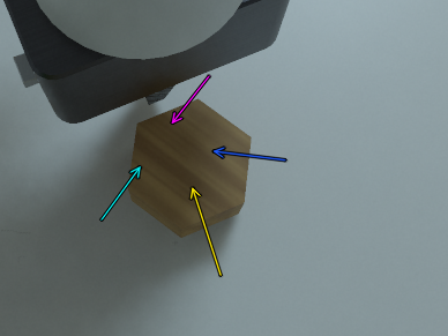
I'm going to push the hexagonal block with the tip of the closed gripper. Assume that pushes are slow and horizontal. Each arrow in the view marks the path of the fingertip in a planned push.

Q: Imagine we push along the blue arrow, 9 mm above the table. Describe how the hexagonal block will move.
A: It slides, and turns counterclockwise by about 25° (seen from above).
